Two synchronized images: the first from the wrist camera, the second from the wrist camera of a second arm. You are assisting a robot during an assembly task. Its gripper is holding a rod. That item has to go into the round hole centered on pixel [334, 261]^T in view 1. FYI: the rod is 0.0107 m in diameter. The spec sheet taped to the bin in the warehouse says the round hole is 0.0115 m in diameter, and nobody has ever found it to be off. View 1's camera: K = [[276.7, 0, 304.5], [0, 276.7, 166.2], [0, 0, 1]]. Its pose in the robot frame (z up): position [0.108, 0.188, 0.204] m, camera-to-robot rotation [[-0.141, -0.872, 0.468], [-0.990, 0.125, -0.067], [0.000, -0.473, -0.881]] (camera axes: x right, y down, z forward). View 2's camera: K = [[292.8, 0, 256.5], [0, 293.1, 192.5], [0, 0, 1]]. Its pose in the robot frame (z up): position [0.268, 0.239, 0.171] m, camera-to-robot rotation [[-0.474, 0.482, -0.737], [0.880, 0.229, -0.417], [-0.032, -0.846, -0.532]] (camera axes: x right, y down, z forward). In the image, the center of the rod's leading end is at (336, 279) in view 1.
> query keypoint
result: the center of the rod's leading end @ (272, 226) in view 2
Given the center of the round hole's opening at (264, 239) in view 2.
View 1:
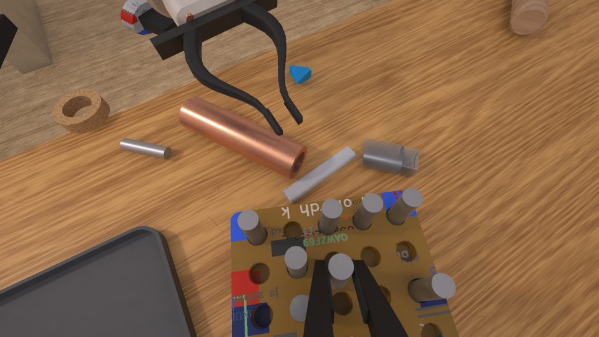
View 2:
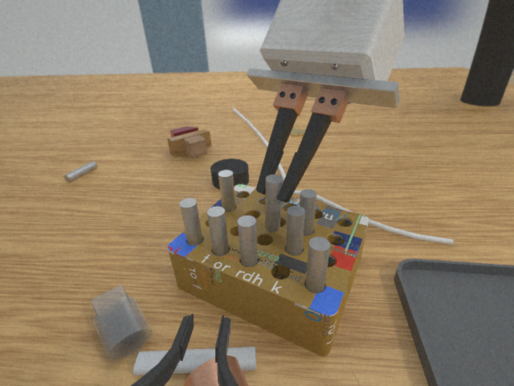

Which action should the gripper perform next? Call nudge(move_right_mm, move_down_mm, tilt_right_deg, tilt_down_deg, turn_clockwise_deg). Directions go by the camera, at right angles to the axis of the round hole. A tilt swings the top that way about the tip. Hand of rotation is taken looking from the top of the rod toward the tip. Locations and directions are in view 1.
nudge(-0.3, -9.9, 3, 1, 0)
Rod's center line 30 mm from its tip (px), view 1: (339, 270)
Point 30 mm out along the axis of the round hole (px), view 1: (340, 251)
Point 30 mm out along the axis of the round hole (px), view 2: (263, 203)
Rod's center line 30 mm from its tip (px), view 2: (273, 191)
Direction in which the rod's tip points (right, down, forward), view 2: [0.00, 0.82, 0.57]
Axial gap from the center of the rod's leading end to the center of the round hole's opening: 4.1 mm
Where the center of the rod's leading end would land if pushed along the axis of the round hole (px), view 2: (272, 231)
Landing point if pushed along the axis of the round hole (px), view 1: (335, 280)
